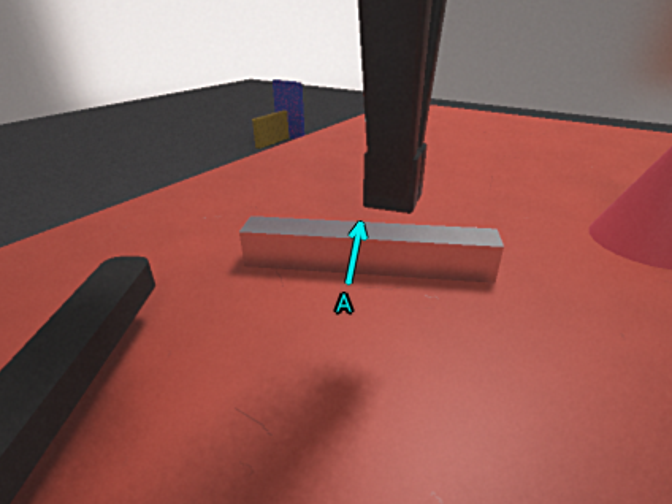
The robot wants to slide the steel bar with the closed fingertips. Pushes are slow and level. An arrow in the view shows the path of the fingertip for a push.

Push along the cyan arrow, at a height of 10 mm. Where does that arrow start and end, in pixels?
From (348, 282) to (360, 224)

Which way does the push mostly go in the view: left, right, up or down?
up

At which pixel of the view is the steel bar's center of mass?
(368, 248)

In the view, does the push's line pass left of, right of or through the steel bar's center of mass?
Left of it

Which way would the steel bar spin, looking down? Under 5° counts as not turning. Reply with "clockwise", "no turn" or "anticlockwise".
clockwise
